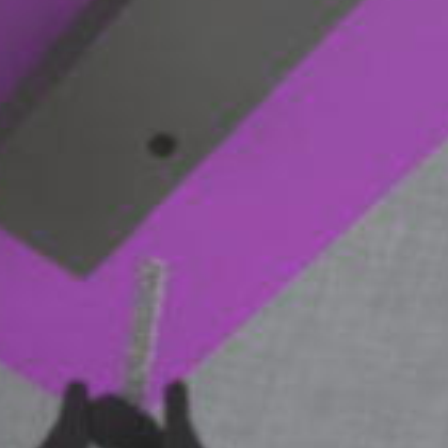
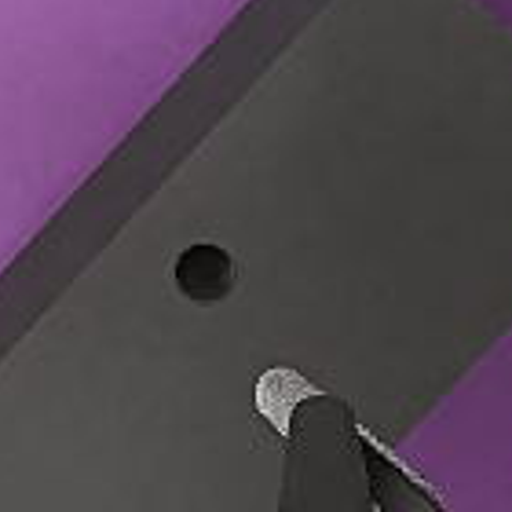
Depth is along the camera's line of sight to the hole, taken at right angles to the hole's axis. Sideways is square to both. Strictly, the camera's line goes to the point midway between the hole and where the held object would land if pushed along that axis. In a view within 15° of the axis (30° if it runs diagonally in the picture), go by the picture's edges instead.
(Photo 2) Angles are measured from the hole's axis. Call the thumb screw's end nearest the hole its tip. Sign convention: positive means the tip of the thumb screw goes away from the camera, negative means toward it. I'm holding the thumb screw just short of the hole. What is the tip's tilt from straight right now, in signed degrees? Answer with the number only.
5

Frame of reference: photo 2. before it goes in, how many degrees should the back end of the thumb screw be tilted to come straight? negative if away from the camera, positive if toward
-5°

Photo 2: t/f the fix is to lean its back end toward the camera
false

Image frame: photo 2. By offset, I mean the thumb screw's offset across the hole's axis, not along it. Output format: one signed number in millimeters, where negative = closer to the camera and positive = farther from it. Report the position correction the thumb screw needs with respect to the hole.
1.8

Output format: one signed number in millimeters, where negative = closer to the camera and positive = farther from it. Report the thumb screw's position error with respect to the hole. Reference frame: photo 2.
-1.8

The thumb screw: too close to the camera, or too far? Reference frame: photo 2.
Too close

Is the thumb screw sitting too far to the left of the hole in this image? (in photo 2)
No

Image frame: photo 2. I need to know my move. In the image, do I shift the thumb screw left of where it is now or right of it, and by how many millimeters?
Left of it, 2.3 mm

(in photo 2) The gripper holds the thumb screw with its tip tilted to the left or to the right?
The tip is tilted to the left.

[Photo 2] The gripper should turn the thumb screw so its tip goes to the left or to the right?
So the tip goes to the right.
